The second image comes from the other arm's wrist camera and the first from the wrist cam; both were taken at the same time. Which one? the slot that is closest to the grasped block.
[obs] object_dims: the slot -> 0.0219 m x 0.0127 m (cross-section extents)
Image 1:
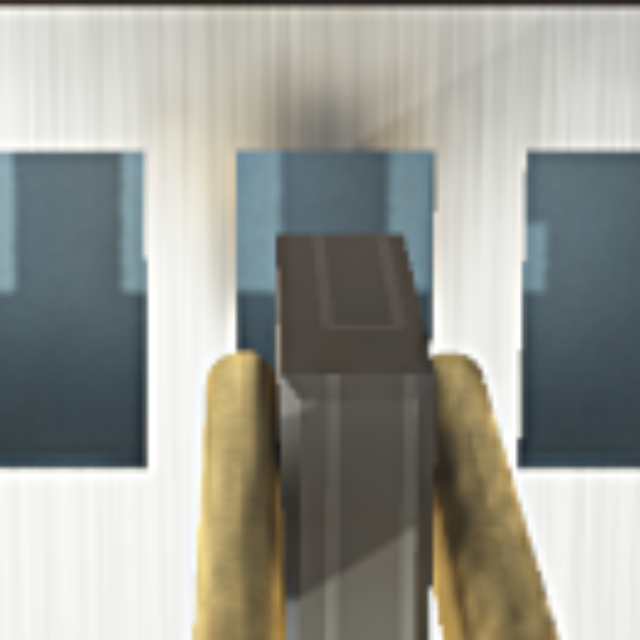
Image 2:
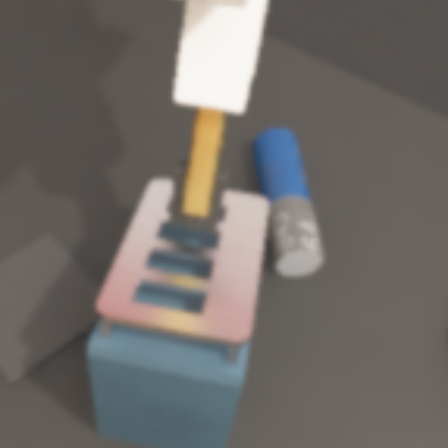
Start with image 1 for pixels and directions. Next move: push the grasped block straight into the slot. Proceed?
Yes. It's lined up and straight, so slide it straight in.
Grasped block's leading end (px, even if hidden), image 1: (337, 357)
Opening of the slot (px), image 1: (334, 313)
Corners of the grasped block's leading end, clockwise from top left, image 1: (290, 242), (386, 242), (383, 469), (289, 469)
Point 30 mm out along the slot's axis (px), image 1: (363, 555)
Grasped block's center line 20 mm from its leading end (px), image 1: (356, 521)
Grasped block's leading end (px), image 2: (193, 223)
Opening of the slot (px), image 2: (189, 234)
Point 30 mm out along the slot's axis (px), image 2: (200, 156)
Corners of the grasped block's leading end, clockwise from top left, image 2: (173, 215), (216, 223), (214, 232), (170, 224)
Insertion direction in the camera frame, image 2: [-0.09, 0.82, 0.56]
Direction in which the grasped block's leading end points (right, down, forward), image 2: [-0.10, 0.82, 0.56]
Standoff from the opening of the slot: 4.6 mm
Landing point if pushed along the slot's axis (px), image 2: (191, 235)
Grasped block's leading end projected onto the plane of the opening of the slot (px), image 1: (333, 327)
